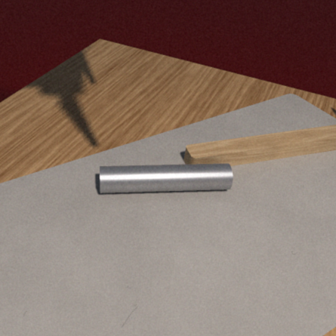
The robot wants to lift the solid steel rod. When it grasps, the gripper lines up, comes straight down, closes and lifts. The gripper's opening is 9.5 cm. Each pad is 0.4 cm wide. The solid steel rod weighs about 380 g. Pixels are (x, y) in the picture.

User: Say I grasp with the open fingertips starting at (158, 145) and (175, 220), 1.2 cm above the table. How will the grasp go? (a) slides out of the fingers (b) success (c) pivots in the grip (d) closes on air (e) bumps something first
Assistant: b
